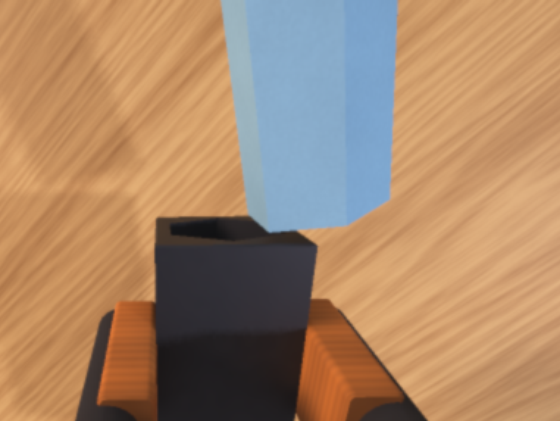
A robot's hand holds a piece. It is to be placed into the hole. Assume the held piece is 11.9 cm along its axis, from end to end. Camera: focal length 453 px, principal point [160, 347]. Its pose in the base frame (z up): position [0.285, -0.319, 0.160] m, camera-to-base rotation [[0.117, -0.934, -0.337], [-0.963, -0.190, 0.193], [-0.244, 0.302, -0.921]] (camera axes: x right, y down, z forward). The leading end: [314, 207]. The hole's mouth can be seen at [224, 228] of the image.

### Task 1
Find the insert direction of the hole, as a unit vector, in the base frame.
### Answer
[-0.99, -0.10, -0.12]

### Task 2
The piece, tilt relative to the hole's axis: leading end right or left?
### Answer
right

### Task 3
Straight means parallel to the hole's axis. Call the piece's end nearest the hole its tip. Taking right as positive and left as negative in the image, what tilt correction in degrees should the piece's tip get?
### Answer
-10°

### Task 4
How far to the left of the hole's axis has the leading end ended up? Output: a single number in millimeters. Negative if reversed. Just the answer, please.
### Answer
-17

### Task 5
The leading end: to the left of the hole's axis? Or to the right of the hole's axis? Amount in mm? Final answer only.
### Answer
17 mm right

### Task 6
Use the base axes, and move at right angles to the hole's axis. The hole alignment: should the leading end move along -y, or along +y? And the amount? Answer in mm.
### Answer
17 mm +y

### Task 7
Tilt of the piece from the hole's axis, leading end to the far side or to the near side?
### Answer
far side

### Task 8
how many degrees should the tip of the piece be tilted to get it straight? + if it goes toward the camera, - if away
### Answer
+10°

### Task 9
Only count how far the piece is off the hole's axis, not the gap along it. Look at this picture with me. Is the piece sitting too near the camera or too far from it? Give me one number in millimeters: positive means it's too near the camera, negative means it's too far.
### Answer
+2 mm

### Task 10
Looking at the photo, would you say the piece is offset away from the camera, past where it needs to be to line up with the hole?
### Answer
No

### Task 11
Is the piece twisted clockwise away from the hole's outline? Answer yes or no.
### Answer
No

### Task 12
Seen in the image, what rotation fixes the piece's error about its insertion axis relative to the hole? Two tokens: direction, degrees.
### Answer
clockwise 7

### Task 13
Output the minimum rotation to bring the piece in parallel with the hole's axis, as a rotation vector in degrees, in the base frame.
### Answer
[0, 10, -10]
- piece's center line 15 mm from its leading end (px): [310, 123]
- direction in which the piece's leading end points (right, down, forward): [0.23, 0.82, 0.52]
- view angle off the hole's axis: 80°
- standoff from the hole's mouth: 5 mm
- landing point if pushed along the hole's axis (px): [311, 232]
